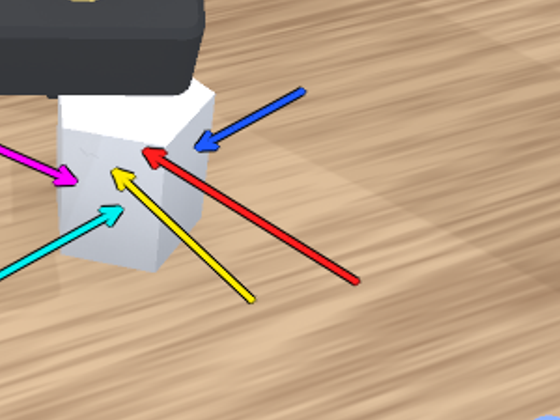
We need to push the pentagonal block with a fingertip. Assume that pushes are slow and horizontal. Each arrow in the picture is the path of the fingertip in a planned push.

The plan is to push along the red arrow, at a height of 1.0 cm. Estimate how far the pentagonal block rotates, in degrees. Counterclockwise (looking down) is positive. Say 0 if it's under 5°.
45
